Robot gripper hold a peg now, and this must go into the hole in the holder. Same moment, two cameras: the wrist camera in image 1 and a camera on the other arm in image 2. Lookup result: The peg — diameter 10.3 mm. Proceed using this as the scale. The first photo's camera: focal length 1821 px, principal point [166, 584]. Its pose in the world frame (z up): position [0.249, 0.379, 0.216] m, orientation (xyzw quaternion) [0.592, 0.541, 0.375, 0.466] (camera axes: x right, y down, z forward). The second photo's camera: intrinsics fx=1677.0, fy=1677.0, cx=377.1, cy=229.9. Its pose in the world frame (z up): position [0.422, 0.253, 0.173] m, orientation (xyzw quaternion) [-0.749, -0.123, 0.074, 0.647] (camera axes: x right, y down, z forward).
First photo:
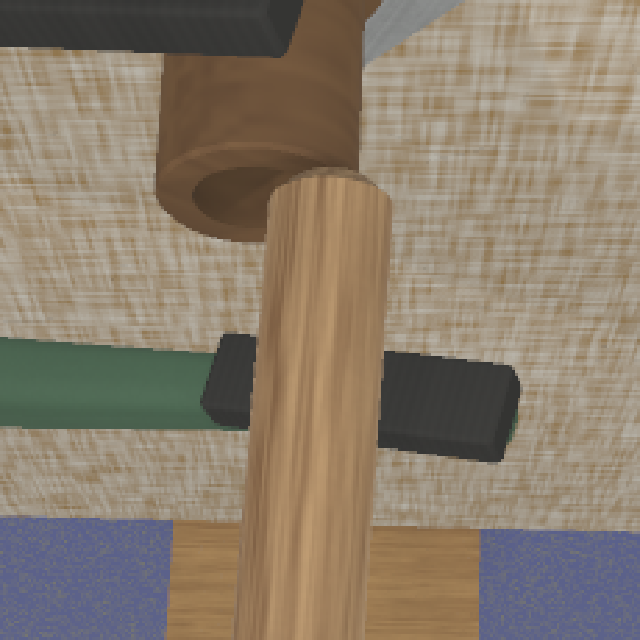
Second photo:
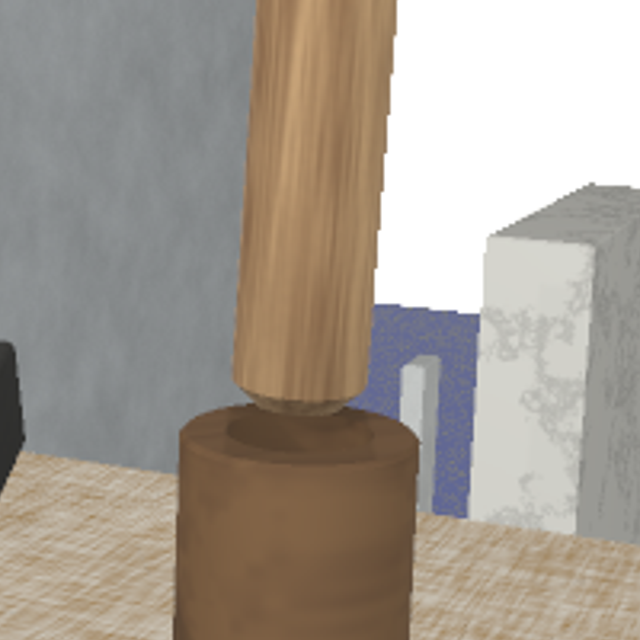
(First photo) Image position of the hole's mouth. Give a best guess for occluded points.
[255, 198]
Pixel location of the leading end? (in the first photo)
[332, 186]
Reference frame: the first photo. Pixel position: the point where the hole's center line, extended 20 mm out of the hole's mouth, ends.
[244, 418]
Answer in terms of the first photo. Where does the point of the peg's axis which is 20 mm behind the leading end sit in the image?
[315, 414]
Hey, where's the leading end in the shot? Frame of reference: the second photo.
[297, 402]
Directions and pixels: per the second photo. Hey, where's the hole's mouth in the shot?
[300, 431]
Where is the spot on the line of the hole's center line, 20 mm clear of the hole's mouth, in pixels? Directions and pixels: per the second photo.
[312, 153]
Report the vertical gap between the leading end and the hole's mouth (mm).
0
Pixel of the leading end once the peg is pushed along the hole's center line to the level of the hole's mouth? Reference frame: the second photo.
[297, 405]
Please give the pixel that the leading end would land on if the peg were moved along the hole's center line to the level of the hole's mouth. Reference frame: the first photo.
[333, 182]
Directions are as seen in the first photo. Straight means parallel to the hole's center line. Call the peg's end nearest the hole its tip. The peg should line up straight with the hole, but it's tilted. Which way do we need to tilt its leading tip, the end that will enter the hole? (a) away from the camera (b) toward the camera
a
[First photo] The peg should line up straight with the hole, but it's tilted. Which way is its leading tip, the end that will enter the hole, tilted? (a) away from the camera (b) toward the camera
b
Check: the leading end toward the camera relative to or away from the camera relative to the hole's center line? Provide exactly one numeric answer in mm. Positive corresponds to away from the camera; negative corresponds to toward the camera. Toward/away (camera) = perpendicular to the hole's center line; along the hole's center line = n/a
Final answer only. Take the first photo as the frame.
-3
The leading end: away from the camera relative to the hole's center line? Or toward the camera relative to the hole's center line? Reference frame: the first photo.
Toward
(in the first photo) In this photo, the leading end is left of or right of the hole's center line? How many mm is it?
6 mm right
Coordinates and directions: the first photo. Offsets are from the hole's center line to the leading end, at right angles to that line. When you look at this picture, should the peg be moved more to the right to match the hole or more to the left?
left
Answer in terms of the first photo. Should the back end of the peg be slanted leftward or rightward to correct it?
It should be slanted rightward.
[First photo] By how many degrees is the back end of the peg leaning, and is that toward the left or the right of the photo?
2°, toward the left.
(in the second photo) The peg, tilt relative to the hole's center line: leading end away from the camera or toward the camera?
Away
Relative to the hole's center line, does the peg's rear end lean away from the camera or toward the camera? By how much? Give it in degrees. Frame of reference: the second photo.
3° toward
